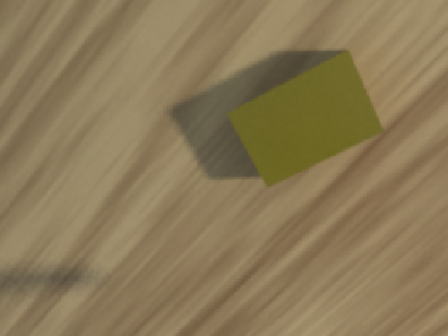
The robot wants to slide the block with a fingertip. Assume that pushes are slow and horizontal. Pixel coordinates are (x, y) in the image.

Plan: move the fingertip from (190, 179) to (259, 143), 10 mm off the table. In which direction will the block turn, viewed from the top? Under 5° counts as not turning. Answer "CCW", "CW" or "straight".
straight

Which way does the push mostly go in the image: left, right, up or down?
right
